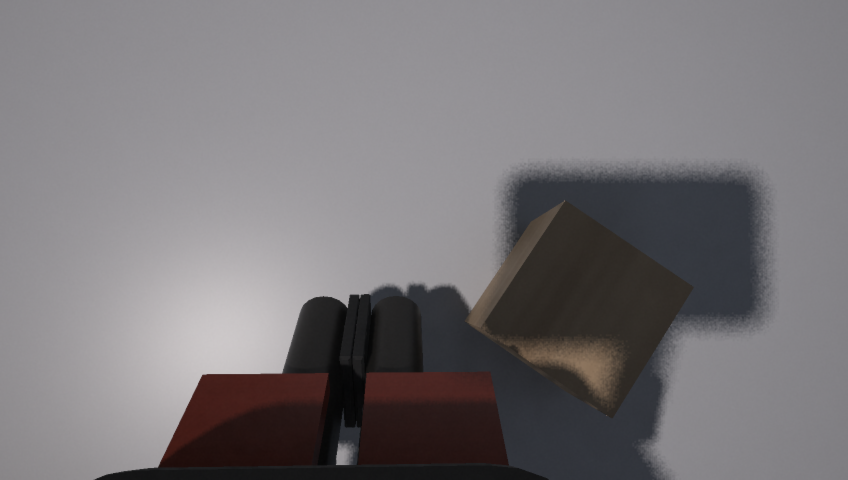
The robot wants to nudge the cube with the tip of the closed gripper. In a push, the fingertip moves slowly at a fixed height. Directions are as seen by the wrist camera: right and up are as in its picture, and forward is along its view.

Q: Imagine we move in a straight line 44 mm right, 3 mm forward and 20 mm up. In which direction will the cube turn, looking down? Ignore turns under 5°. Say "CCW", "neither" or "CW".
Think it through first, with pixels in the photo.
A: The push goes from (361, 326) to (555, 237).
In the photo, it goes mostly right.
The center of mass is at (565, 306). Projected to the push's height, it's at (582, 307).
The push's line passes above the center of mass.
Pushing right, above the center of mass, turns it clockwise.
Answer: CW
